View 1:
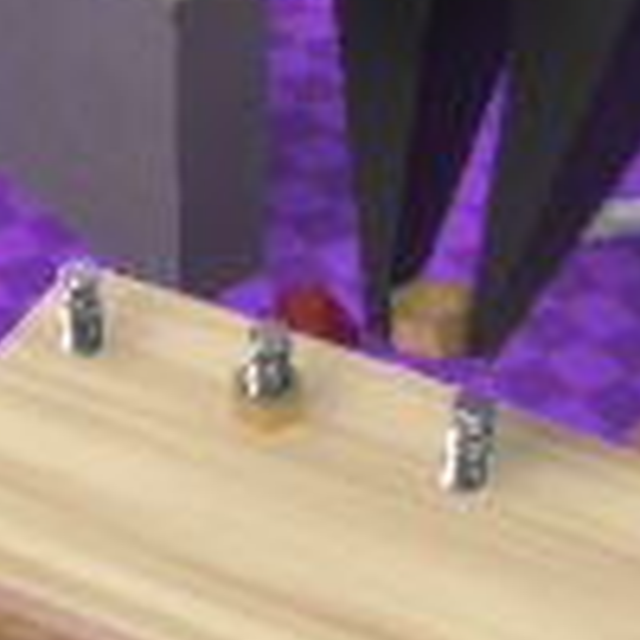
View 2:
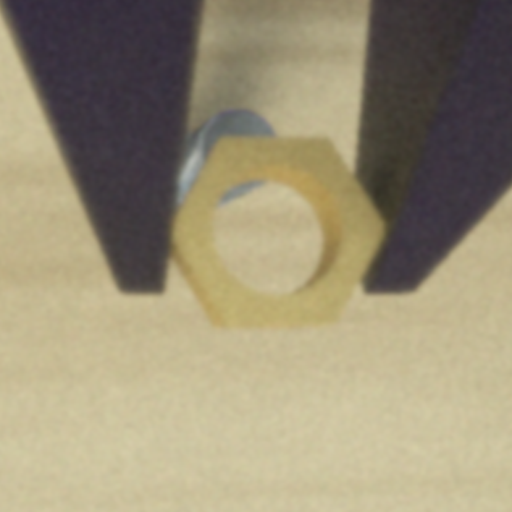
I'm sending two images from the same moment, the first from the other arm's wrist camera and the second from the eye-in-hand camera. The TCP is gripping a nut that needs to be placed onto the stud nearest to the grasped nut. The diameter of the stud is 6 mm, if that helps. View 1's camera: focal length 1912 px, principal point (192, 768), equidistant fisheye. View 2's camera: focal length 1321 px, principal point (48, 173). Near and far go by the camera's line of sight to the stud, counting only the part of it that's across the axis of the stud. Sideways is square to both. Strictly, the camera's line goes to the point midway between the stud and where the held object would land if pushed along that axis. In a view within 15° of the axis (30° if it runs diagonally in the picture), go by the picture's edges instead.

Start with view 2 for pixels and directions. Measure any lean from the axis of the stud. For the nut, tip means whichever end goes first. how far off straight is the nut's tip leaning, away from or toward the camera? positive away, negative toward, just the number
+8°
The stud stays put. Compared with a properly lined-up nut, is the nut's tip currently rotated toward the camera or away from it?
The tip is rotated 8° away from the camera.
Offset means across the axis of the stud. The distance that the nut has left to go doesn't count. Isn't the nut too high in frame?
No
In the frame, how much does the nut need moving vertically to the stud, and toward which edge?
5 mm, toward the top edge
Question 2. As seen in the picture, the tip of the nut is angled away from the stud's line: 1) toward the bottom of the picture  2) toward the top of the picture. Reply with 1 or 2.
1
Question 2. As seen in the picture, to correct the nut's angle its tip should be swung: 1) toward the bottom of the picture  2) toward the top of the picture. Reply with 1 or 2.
2
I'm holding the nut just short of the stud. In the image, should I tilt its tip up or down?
Up
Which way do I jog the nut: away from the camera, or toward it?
away
